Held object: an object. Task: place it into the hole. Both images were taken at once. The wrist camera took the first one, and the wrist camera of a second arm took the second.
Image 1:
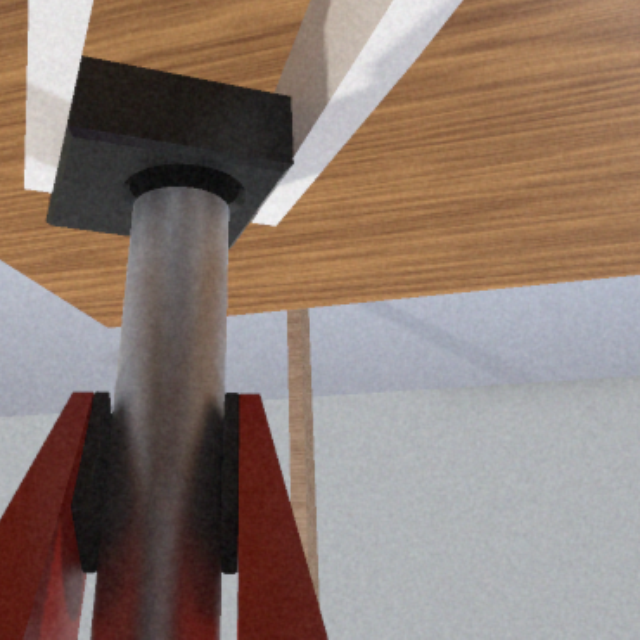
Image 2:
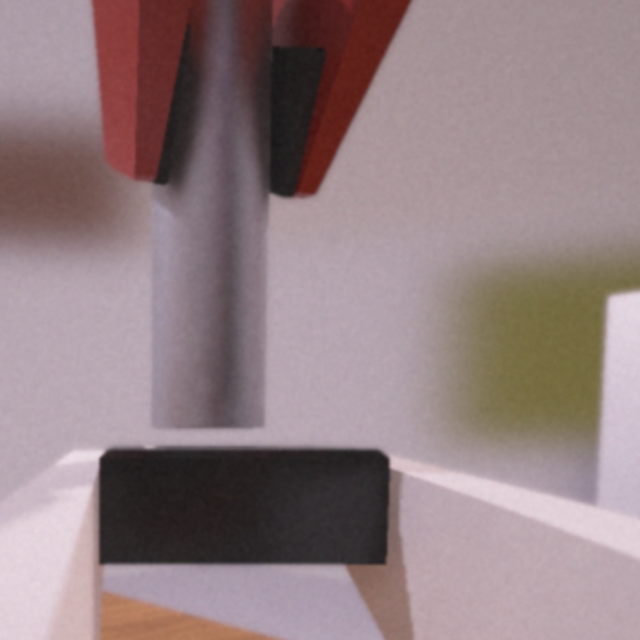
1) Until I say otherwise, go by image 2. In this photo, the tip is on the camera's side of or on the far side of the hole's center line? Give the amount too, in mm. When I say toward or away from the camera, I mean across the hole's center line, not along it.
0 mm

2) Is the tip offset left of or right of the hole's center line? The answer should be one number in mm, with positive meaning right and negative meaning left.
0

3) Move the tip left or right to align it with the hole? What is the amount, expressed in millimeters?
0 mm
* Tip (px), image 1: (181, 209)
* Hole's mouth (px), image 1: (184, 195)
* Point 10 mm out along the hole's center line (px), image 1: (181, 241)
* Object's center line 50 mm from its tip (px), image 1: (164, 494)
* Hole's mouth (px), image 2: (205, 447)
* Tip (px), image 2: (207, 428)
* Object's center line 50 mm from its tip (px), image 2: (211, 109)
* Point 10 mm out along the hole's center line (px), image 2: (205, 385)
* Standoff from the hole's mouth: 3 mm
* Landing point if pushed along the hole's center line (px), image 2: (207, 447)
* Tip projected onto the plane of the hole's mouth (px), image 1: (182, 195)

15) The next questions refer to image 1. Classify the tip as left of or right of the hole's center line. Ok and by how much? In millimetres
0 mm
